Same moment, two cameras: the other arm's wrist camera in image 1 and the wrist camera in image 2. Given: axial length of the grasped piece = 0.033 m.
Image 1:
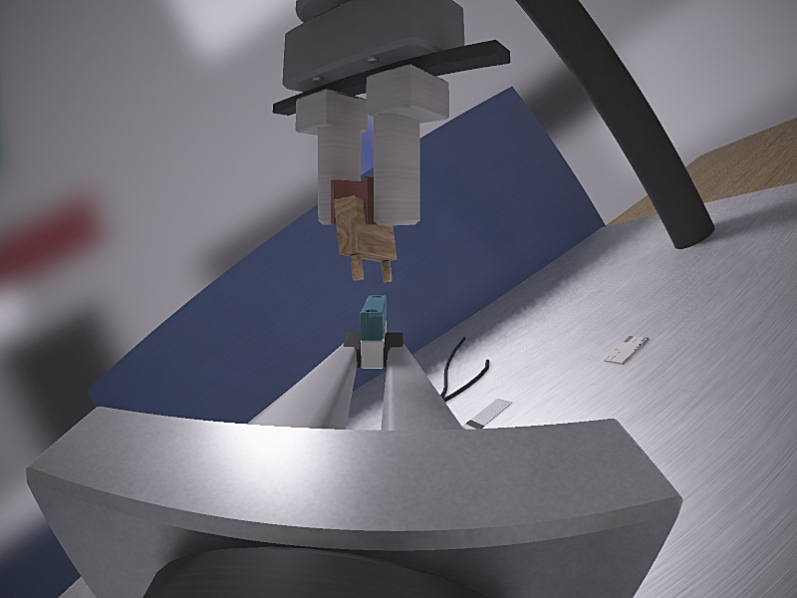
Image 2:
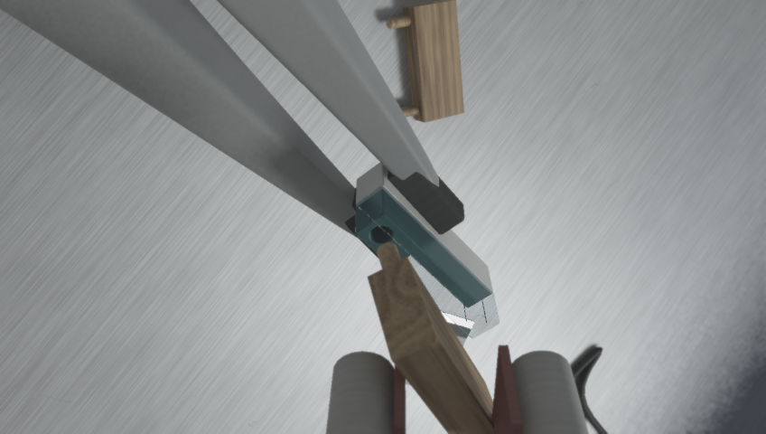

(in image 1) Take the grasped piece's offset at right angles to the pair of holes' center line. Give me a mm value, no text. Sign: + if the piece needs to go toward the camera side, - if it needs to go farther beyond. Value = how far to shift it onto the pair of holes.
-5.4
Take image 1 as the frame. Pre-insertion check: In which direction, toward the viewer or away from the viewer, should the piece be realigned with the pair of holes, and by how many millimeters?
Away from the viewer, 5.4 mm
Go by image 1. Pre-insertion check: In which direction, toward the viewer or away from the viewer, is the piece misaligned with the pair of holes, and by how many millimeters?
Toward the viewer, 5.4 mm
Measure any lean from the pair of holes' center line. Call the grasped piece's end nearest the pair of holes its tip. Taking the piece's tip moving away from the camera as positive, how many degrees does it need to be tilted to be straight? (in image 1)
9.9°
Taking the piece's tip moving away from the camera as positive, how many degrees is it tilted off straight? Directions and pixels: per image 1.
-9.9°
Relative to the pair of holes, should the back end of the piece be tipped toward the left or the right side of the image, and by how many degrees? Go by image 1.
Toward the right side, 6.5 degrees
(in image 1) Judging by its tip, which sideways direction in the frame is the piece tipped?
Right
